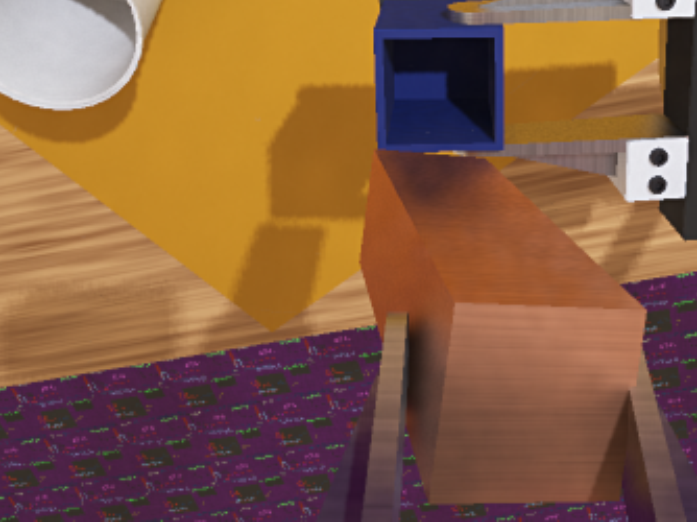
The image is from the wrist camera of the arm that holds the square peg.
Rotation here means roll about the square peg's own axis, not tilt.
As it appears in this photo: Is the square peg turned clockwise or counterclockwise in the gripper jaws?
clockwise
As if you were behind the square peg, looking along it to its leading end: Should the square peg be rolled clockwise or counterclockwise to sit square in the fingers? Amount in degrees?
counterclockwise, 7 degrees
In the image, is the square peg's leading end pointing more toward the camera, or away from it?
away
